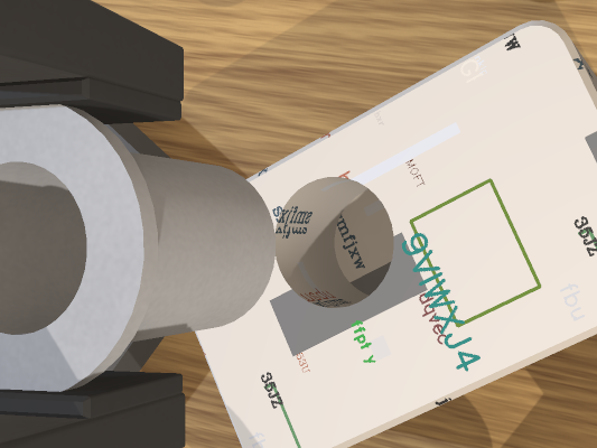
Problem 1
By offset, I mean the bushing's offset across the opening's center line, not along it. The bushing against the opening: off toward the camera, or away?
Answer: toward the camera

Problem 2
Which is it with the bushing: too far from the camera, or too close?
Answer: Too close to the camera, 0.8 mm.

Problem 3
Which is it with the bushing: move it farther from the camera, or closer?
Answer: Move it farther from the camera, 0.8 mm.
